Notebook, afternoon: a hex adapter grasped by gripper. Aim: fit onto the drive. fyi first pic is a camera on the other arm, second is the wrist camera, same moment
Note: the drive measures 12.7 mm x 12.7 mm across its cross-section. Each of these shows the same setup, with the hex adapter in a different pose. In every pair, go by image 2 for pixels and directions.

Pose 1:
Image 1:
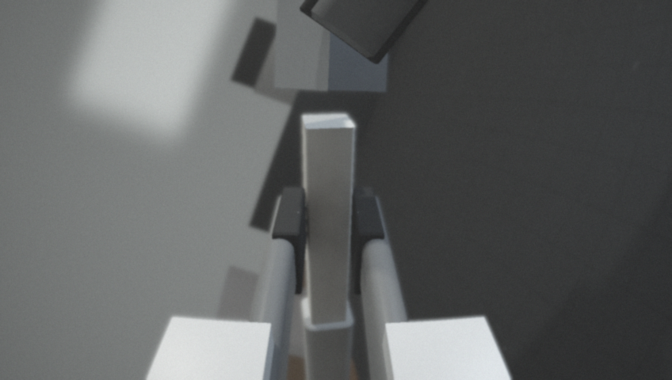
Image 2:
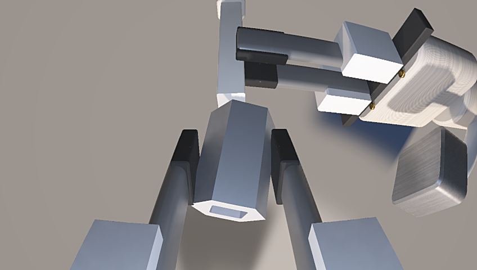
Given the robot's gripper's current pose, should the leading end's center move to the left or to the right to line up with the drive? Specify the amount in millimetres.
5.4 mm left
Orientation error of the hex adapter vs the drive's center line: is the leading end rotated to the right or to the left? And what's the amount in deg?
10° right
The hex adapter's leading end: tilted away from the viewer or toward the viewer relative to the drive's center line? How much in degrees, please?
3° away
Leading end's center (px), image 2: (243, 119)
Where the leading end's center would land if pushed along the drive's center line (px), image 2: (243, 101)
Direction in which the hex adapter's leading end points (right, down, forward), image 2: [0.15, -0.85, 0.50]

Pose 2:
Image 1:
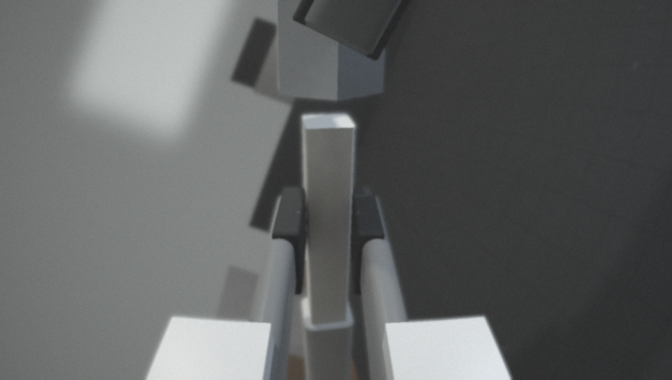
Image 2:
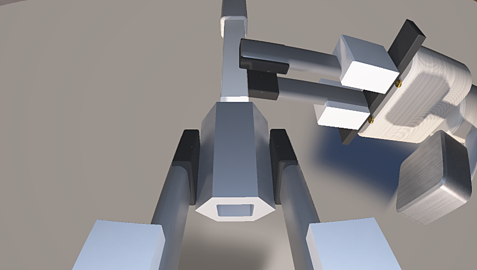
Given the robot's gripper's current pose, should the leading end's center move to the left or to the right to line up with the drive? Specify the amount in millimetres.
0.0 mm
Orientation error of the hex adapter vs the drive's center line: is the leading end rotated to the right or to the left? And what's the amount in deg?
0°
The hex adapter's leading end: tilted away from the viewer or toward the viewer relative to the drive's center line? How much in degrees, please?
0°
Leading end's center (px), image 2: (234, 120)
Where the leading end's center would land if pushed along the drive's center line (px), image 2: (234, 106)
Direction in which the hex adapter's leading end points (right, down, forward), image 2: [-0.01, -0.81, 0.59]

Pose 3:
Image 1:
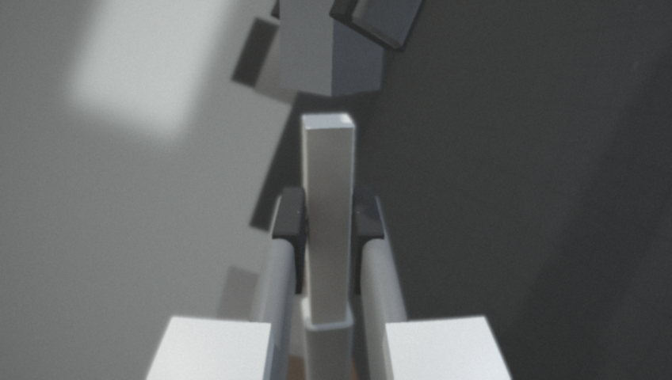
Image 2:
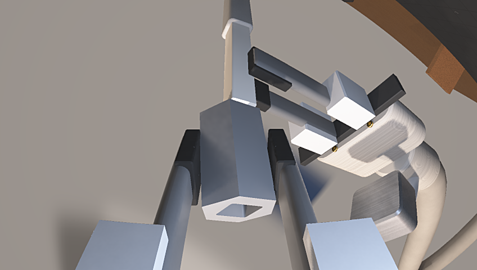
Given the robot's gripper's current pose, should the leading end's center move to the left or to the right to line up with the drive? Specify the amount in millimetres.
4.4 mm right
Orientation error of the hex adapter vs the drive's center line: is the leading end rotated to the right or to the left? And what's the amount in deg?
4° left
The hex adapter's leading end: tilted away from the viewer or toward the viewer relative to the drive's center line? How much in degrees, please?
2° toward
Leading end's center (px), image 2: (230, 120)
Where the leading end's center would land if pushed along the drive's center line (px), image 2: (230, 104)
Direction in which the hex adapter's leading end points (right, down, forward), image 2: [-0.09, -0.82, 0.57]

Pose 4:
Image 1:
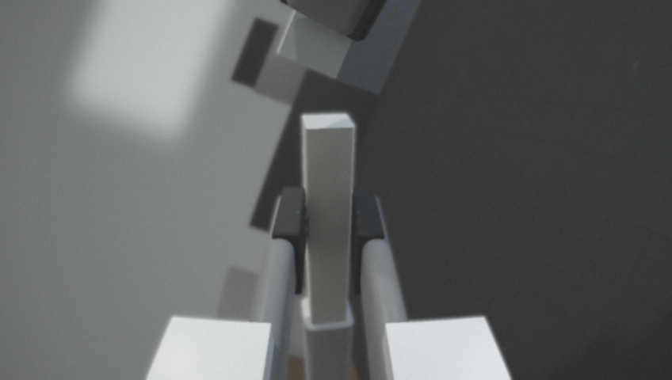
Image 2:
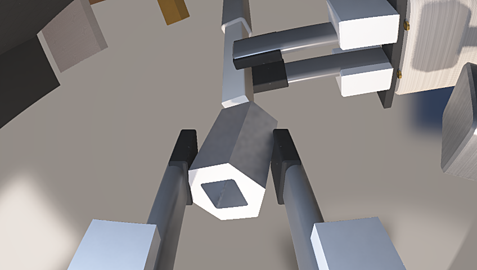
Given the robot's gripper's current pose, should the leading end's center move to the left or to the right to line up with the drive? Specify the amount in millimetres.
4.0 mm left
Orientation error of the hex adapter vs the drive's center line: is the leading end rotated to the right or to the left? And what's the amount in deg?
12° right
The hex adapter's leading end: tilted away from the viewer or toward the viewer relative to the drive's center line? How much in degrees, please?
19° away
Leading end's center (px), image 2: (247, 128)
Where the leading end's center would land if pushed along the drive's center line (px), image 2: (246, 106)
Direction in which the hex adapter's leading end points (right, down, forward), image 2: [0.21, -0.56, 0.80]

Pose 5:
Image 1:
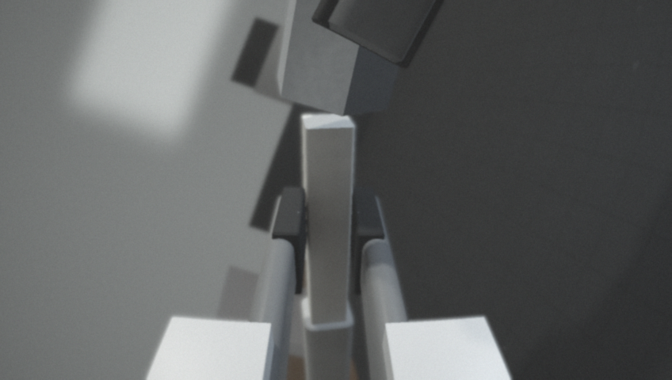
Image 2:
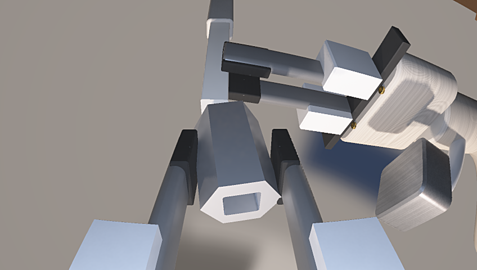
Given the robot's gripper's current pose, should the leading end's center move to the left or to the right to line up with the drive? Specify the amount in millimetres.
5.6 mm left
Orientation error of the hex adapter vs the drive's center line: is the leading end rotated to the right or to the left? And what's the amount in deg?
8° left
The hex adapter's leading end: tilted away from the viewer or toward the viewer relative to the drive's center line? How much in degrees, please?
9° away
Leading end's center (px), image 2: (226, 124)
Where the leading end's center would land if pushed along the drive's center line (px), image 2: (226, 109)
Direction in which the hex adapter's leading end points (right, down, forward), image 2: [-0.16, -0.70, 0.70]

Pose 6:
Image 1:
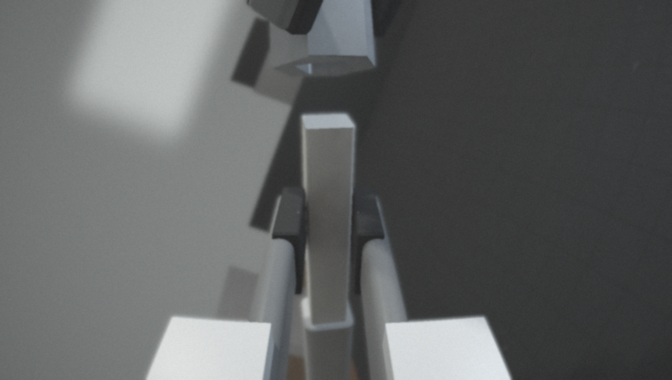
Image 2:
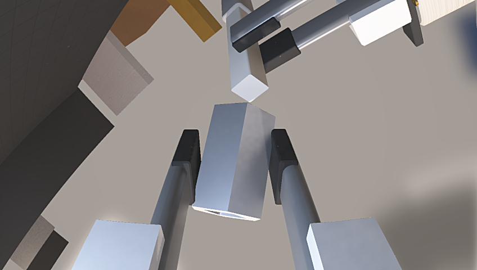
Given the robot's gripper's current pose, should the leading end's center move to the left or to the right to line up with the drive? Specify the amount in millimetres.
4.6 mm right
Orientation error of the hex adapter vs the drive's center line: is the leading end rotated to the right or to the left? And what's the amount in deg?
15° right
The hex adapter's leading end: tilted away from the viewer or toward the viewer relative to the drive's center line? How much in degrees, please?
14° toward
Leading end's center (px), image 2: (243, 117)
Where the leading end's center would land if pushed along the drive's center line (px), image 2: (240, 95)
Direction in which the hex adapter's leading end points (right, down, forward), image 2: [0.17, -0.91, 0.37]
